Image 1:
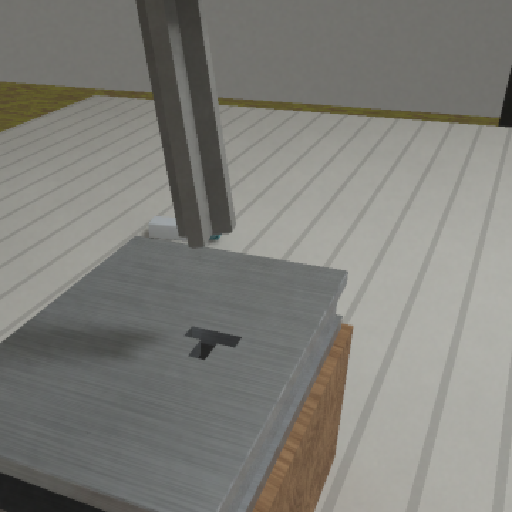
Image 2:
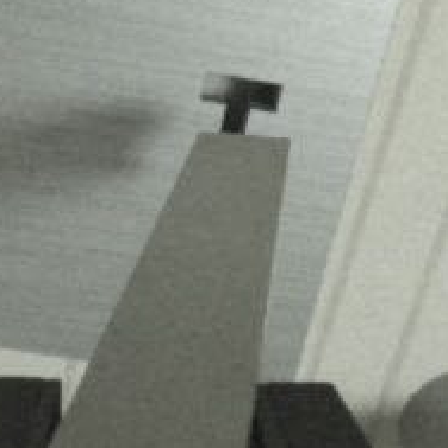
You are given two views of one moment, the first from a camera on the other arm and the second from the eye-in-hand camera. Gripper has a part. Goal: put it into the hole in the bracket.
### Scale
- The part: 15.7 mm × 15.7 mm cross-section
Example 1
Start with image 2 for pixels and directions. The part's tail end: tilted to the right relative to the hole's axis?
No
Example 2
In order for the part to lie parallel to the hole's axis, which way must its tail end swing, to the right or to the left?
Right
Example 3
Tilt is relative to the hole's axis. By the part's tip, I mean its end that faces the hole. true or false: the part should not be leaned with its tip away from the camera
true
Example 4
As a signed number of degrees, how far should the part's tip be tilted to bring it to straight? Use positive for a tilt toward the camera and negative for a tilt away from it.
+4.7°
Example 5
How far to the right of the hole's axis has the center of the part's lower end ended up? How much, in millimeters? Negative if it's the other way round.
-1.4
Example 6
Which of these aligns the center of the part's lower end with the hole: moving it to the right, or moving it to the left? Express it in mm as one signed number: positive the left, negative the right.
-1.4
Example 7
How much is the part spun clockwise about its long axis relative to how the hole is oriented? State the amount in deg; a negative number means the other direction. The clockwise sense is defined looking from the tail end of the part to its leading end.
-9.1
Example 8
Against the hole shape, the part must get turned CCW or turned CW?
CW
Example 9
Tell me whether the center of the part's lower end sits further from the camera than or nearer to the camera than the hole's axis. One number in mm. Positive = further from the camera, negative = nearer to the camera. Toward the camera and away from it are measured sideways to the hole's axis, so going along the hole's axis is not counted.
-1.0
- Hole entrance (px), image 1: [206, 344]
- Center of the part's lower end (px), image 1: [203, 239]
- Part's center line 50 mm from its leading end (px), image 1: [172, 53]
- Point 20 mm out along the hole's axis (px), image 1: [207, 285]
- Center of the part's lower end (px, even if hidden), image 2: [242, 175]
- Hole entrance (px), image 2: [236, 114]
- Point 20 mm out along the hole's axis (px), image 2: [244, 149]
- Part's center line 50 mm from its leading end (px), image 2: [202, 322]
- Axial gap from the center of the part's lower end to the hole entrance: 34.2 mm
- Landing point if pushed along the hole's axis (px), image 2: [229, 111]
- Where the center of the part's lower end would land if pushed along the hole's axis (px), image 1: [202, 342]
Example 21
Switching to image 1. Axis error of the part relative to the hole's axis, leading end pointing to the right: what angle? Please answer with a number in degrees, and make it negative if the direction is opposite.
9.9
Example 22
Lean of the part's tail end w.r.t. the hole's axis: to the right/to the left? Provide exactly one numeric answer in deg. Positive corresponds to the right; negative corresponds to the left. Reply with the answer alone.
-9.9
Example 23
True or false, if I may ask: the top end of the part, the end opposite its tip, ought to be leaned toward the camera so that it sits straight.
True
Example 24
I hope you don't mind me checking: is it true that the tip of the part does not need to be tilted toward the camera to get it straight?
Yes
